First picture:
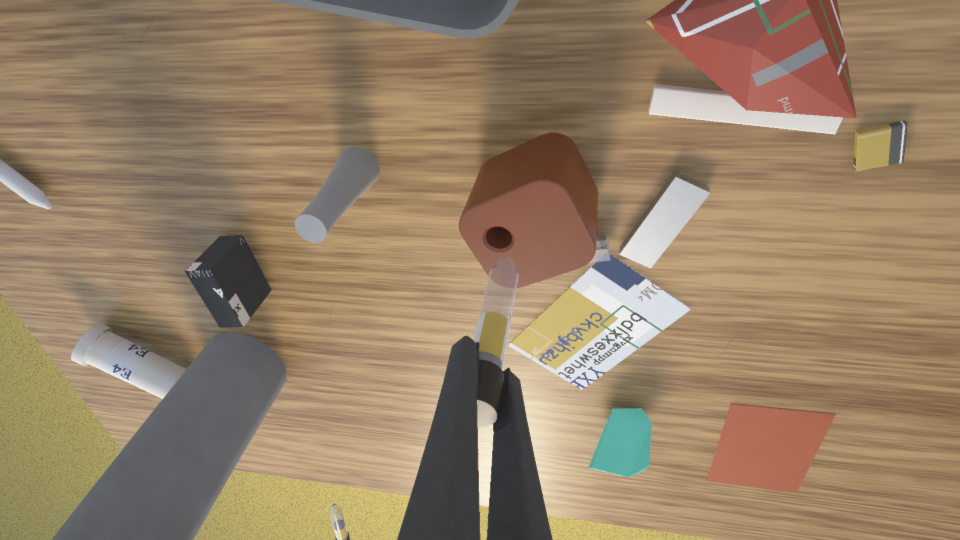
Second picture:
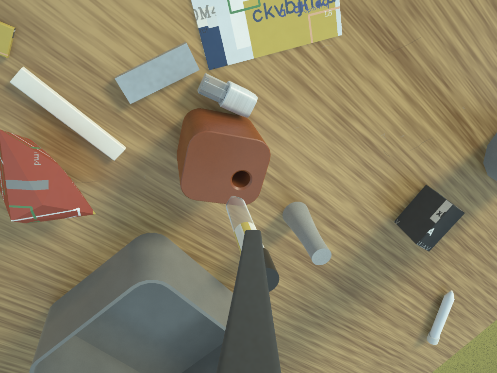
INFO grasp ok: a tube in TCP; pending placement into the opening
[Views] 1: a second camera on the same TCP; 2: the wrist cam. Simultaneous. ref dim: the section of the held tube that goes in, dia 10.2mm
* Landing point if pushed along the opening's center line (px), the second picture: (226, 180)
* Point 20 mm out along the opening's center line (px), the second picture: (248, 196)
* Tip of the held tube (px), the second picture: (232, 197)

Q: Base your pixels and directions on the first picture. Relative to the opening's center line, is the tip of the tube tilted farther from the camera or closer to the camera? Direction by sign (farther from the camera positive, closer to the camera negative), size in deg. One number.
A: -1

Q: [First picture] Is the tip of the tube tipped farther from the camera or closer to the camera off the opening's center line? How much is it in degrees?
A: Closer, 1 deg
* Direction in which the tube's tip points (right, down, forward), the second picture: [-0.21, -0.43, 0.88]
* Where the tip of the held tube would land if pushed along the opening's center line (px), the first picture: (515, 228)
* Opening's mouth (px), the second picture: (241, 180)
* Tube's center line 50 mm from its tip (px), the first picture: (485, 362)
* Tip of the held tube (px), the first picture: (507, 259)

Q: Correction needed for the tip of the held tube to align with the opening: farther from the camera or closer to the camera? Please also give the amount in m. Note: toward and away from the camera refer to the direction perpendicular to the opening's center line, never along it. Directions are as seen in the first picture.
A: Farther, 0.007 m
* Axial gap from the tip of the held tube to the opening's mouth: 0.020 m
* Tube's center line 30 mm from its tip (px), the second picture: (243, 227)
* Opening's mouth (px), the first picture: (498, 239)

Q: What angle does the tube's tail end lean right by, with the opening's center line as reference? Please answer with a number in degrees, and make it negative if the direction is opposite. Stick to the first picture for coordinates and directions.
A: 1
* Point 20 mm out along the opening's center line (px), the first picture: (489, 269)
